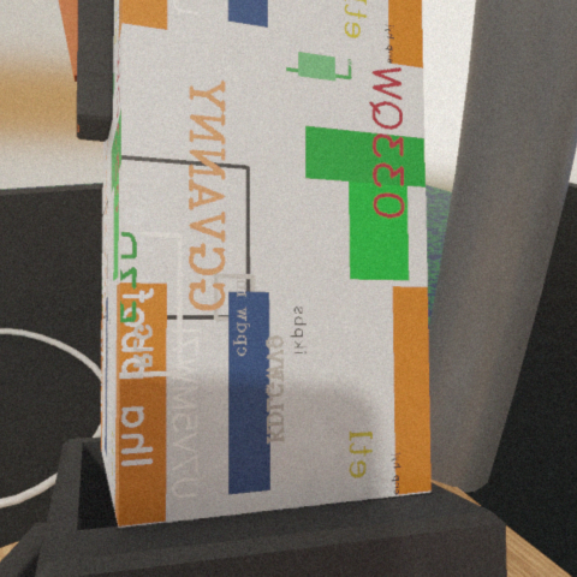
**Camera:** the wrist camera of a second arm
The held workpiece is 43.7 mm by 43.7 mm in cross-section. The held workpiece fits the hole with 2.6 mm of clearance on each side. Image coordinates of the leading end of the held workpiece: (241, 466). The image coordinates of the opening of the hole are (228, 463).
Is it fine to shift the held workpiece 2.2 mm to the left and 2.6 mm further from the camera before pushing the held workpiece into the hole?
Yes. It's already straight, so go ahead.
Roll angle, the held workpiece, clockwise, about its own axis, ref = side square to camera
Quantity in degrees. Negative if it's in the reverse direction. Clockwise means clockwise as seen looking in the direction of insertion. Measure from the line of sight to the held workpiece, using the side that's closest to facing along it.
-17
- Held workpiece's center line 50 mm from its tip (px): (240, 172)
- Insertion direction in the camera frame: [0.00, 1.00, -0.05]
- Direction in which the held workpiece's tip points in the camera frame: [0.00, 1.00, -0.05]
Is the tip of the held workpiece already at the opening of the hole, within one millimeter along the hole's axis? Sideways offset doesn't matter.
Yes
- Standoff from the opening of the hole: 0.2 mm
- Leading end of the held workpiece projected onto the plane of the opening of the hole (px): (241, 467)
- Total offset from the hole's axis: 3.4 mm
